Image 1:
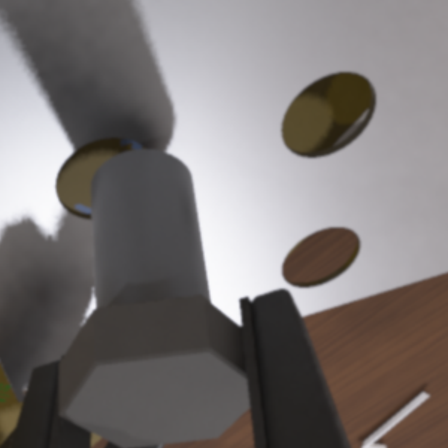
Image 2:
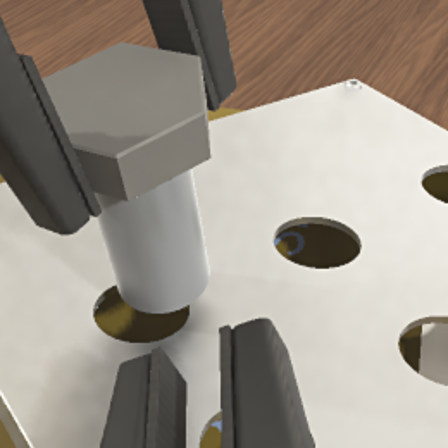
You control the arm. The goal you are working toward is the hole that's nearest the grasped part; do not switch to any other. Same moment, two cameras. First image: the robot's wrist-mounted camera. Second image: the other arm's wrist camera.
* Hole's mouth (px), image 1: (105, 180)
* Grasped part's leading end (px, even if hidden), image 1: (141, 180)
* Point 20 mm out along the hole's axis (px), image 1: (128, 240)
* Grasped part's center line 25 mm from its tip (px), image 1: (149, 270)
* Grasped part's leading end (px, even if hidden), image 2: (164, 282)
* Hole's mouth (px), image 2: (141, 309)
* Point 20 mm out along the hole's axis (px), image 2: (138, 242)
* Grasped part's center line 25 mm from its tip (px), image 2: (146, 207)
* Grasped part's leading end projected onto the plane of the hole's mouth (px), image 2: (165, 297)
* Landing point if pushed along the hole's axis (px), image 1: (136, 168)
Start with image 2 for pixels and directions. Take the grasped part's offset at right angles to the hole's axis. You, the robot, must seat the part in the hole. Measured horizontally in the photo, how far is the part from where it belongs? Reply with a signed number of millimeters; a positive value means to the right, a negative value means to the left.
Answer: +5.8 mm
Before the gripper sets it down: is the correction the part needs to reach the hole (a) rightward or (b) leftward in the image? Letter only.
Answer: b
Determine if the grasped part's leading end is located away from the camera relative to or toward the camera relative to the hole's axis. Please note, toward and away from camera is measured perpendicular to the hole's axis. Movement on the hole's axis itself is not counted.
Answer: Away
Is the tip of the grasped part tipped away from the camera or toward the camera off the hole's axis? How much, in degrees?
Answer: Away, 9°
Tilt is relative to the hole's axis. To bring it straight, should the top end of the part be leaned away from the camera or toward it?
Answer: Lean it 9 degrees away from the camera.
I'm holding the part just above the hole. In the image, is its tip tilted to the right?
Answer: Yes
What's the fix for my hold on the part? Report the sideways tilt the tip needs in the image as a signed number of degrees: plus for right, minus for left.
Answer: -9°
